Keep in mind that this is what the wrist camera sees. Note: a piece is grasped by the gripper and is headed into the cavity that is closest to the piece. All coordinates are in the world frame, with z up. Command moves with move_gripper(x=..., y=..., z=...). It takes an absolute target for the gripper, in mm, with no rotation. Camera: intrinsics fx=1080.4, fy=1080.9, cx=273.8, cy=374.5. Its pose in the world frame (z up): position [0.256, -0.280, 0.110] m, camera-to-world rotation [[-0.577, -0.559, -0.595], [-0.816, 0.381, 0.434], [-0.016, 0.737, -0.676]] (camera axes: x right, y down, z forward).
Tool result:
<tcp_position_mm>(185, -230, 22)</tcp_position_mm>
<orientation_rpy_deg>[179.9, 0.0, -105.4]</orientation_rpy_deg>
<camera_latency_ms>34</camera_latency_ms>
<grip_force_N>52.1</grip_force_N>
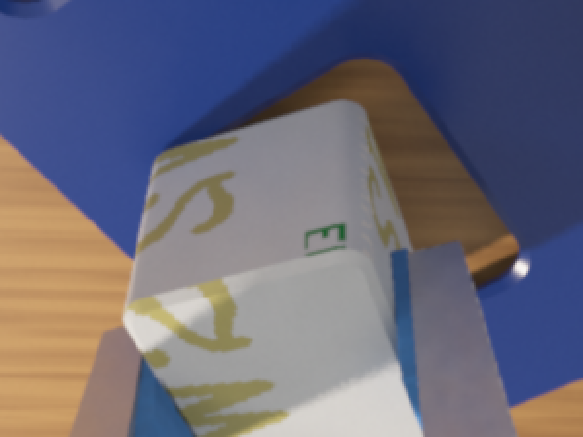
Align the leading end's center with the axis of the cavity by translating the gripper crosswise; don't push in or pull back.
move_gripper(x=182, y=-236, z=22)
